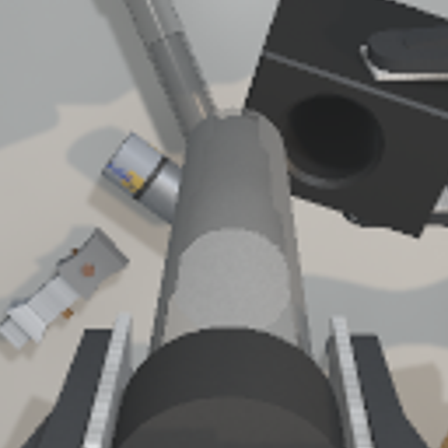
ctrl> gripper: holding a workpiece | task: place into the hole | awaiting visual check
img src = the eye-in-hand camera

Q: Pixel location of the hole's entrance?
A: x=328, y=142
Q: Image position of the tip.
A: x=235, y=153
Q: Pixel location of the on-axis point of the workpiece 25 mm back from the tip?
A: x=234, y=197
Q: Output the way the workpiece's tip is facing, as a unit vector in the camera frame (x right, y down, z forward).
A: [0.00, -0.29, 0.96]
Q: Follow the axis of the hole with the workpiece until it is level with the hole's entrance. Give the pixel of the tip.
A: x=245, y=122
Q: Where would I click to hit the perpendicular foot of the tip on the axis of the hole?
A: x=323, y=174
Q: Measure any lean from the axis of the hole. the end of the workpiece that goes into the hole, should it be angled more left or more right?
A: right
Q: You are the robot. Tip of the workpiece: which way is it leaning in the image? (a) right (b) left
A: b
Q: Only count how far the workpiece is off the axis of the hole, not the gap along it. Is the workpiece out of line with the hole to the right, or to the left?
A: left
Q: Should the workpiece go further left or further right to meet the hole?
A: right
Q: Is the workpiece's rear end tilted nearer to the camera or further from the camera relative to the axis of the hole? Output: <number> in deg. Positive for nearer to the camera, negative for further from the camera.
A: 15
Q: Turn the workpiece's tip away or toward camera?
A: toward
